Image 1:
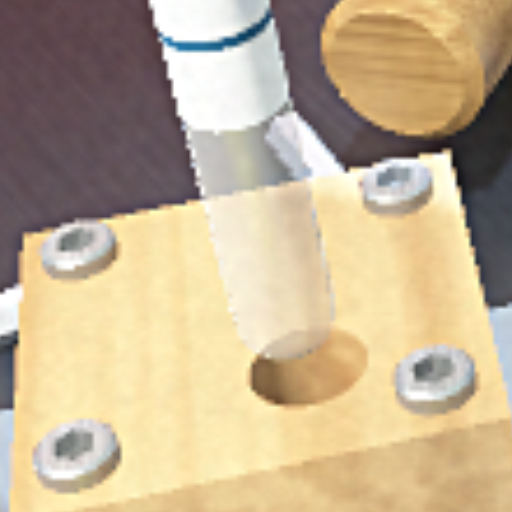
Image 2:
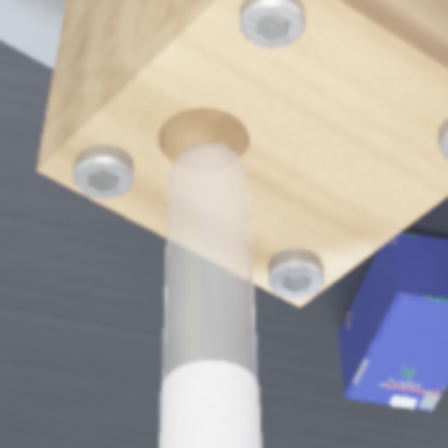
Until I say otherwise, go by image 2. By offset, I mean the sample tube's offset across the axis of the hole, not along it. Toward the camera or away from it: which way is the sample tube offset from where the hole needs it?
Toward
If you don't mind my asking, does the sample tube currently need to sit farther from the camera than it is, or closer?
farther
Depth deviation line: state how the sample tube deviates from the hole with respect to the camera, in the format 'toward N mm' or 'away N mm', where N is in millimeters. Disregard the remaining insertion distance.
toward 0.7 mm
